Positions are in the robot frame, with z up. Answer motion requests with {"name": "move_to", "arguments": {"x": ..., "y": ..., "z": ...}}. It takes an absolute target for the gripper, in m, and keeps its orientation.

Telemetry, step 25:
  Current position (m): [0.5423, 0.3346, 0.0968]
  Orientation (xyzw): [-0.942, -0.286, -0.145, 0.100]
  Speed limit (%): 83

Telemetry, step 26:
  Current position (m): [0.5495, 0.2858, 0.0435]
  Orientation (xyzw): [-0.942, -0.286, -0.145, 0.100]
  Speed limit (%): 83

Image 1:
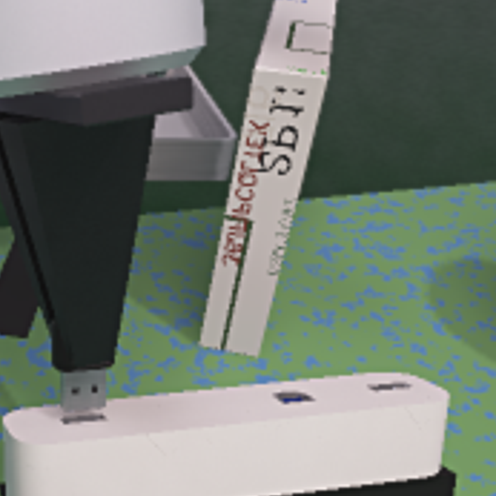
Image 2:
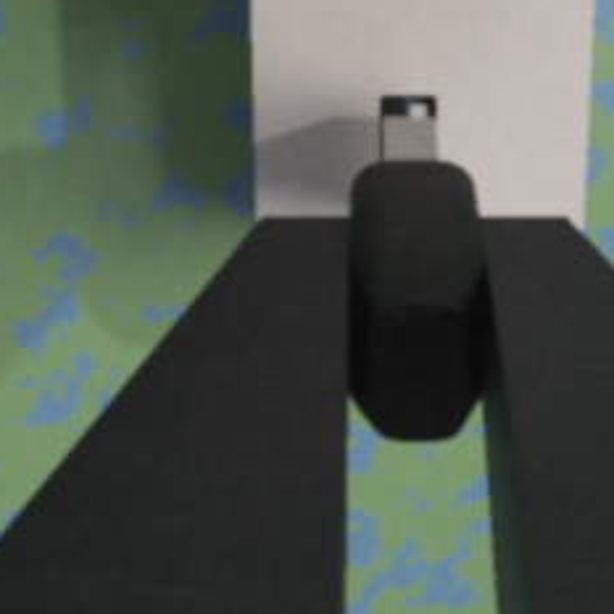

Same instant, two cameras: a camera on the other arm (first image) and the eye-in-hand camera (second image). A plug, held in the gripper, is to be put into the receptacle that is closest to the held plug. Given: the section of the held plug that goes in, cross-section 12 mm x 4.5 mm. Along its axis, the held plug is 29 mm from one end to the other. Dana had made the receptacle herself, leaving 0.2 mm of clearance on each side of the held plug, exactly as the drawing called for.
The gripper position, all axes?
[0.5495, 0.2858, 0.0435]
